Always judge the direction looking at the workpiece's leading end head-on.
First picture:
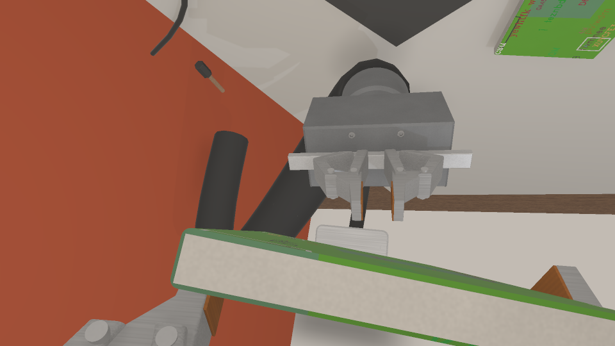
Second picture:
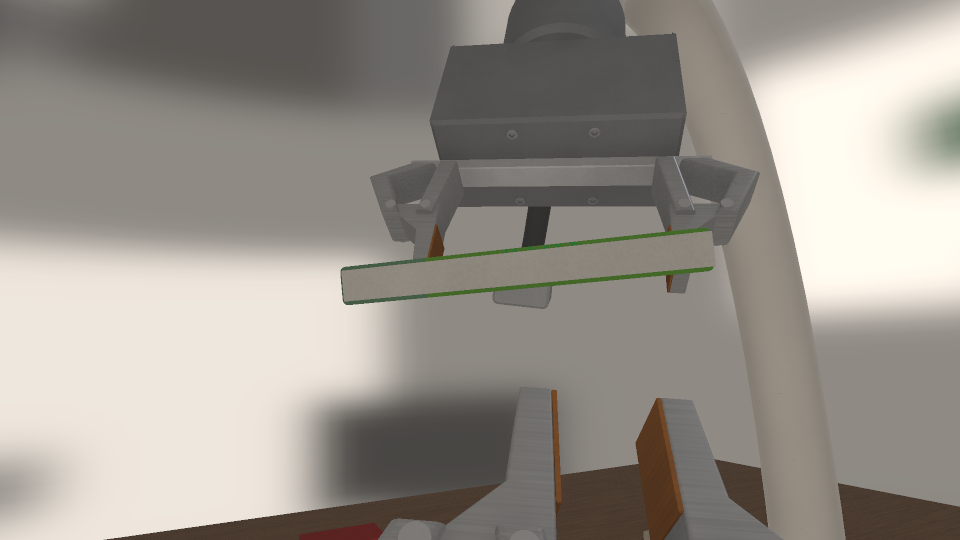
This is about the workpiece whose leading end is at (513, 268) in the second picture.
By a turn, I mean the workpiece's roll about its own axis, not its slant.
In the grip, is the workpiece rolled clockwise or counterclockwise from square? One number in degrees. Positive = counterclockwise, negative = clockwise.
6.9
